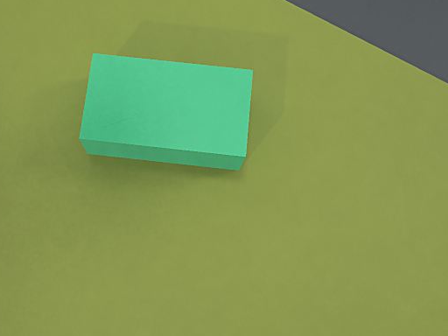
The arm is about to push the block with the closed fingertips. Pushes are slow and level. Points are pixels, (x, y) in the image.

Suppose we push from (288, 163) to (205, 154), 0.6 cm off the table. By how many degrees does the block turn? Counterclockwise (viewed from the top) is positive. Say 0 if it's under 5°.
-12
